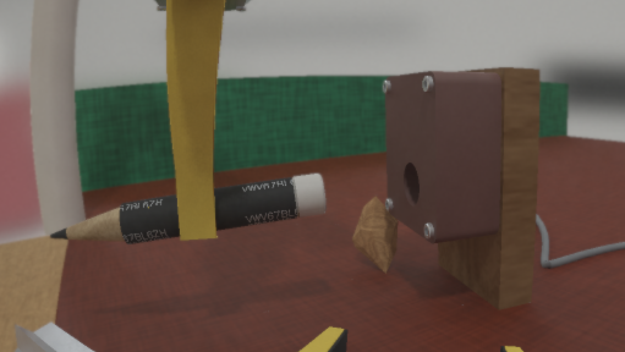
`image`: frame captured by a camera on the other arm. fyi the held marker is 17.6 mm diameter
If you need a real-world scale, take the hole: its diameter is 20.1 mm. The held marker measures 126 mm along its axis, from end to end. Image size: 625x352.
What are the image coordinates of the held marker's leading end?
[323, 193]
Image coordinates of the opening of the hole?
[411, 184]
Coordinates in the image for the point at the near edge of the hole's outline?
[419, 183]
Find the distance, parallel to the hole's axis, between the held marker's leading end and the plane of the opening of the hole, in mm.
41 mm
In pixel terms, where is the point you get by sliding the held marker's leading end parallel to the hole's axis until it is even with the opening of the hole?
[412, 185]
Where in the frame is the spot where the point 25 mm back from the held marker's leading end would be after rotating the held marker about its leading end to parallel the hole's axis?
[265, 198]
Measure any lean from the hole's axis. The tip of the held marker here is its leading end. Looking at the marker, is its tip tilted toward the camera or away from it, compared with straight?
toward
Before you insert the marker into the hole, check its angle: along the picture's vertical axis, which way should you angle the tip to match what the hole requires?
Down
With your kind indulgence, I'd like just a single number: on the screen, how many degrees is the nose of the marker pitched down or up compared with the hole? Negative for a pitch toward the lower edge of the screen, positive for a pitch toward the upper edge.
+3°
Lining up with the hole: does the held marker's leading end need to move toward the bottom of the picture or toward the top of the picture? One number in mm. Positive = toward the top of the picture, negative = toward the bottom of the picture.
0
